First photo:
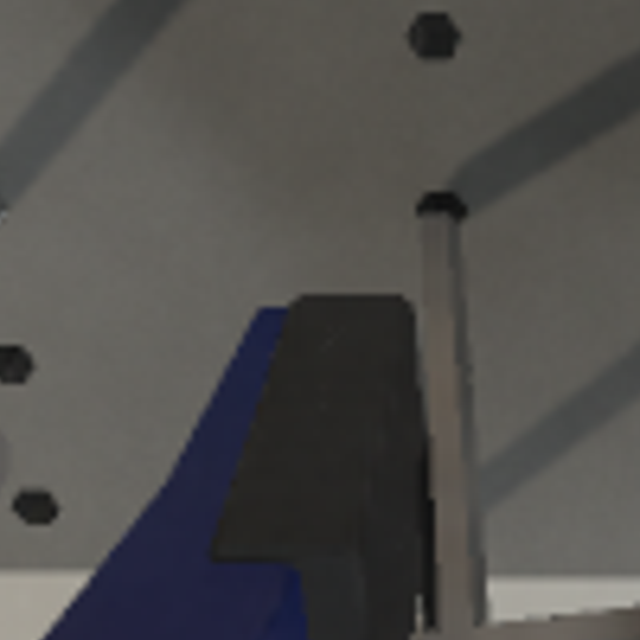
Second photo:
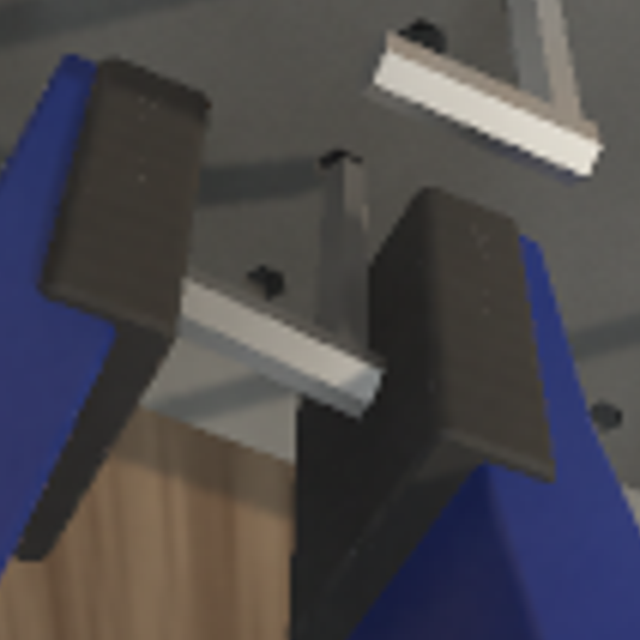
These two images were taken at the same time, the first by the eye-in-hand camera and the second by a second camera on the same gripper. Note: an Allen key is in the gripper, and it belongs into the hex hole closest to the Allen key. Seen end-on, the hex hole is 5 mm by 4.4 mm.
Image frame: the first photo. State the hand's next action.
Tilt the Allen key's tail end 12 deg left and 15 deg toward the camera, pivoting on its leading end. Shift the Allen key 0.5 mm toward the camera. Then guide it straight in.
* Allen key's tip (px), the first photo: [433, 226]
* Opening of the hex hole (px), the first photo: [441, 211]
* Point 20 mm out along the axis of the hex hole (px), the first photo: [413, 341]
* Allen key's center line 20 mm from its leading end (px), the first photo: [444, 413]
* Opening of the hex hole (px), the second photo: [339, 168]
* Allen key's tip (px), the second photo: [345, 179]
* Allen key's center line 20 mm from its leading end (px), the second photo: [343, 259]
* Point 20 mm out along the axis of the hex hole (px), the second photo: [334, 312]
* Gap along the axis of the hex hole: 1.8 mm
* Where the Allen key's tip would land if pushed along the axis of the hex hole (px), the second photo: [345, 167]
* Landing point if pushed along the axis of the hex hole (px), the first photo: [436, 215]
